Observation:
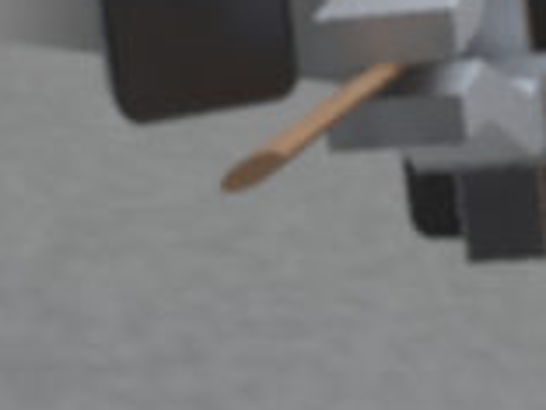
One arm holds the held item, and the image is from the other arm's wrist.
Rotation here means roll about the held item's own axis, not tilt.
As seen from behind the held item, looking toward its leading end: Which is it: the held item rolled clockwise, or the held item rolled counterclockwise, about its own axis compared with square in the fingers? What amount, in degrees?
24 deg clockwise
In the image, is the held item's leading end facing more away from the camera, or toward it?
Toward
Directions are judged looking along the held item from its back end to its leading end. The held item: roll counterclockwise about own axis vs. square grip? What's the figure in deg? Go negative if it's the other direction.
-24
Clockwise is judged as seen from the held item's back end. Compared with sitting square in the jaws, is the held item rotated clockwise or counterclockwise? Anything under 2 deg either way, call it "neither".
Clockwise
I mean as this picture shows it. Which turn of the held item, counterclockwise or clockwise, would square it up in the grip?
Clockwise
